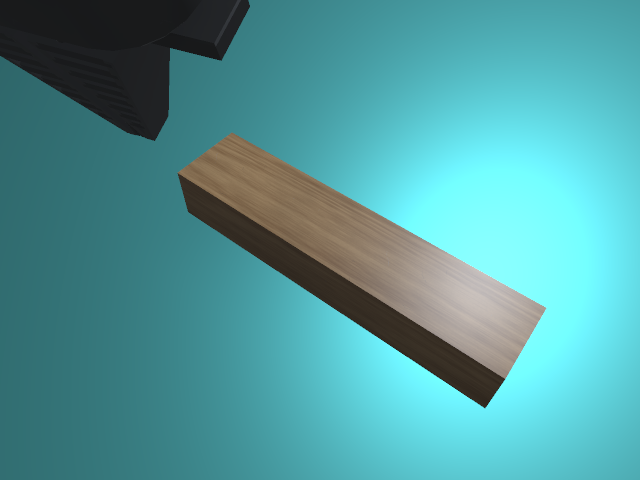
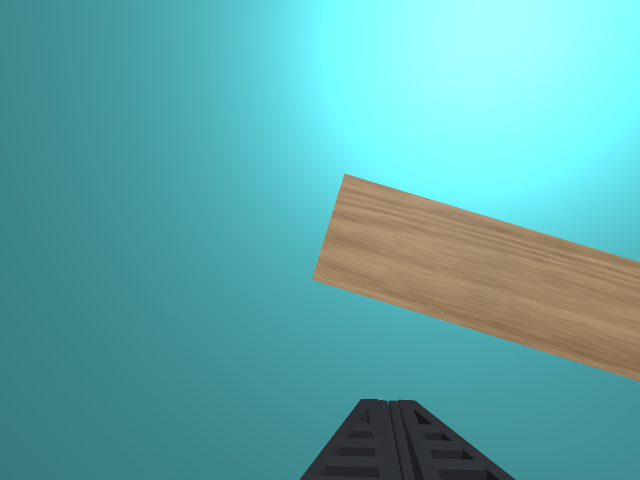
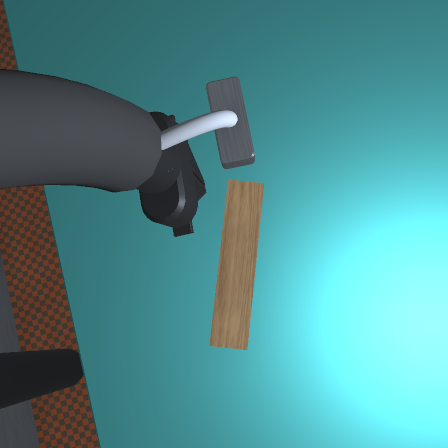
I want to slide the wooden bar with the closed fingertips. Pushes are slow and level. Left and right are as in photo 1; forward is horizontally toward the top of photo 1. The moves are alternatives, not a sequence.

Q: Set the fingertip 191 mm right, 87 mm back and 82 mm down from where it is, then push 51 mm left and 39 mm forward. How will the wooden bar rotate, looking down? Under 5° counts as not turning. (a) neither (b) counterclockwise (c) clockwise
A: a

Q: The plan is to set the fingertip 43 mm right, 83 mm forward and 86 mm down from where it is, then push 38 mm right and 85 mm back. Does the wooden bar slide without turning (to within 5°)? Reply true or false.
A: false

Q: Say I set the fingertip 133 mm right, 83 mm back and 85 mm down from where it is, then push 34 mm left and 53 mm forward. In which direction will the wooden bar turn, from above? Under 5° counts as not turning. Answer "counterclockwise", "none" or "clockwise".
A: counterclockwise

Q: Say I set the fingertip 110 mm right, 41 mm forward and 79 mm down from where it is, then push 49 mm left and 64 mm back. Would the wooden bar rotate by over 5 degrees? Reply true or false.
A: true

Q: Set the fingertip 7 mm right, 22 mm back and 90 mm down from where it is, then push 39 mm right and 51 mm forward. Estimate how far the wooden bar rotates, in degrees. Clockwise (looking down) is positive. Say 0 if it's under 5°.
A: 16

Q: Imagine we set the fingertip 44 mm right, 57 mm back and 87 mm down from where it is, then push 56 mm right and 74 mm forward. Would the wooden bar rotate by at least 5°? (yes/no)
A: yes
